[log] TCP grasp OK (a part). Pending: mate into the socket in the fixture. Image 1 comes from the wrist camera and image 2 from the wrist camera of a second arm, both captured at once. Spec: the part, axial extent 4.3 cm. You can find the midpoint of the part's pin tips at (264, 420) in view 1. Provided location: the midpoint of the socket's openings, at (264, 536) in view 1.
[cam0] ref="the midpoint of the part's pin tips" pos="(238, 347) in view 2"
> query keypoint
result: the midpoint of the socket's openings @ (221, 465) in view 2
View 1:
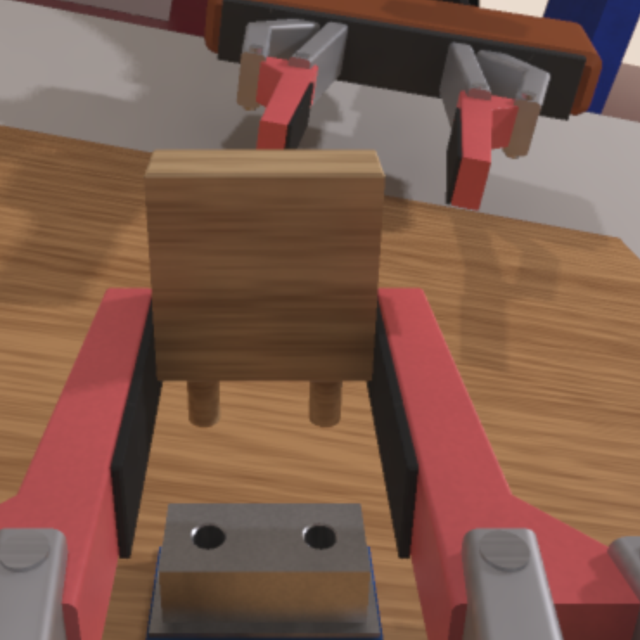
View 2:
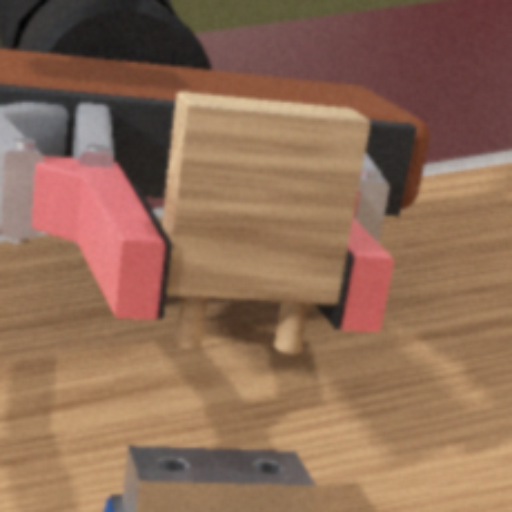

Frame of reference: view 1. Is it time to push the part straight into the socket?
Yes. It's lined up and straight, so push it straight in.

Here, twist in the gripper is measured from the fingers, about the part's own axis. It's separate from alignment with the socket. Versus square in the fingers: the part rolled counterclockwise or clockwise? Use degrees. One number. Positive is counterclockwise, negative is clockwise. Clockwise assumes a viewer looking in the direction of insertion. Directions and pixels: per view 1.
0.0

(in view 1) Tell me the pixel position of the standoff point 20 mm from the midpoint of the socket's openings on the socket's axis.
(264, 440)

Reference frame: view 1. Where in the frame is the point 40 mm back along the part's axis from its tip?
(264, 180)

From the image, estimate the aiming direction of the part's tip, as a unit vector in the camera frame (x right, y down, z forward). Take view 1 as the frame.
[0.00, 0.90, 0.43]

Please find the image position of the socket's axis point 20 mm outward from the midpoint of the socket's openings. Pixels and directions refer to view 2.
(235, 367)

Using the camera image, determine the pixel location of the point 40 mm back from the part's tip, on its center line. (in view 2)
(271, 123)

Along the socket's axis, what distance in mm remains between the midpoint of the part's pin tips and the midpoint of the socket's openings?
23.9 mm

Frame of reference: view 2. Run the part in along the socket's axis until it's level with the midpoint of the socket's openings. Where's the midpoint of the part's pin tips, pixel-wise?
(221, 465)

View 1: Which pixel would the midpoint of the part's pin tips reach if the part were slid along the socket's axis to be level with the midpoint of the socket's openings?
(264, 536)
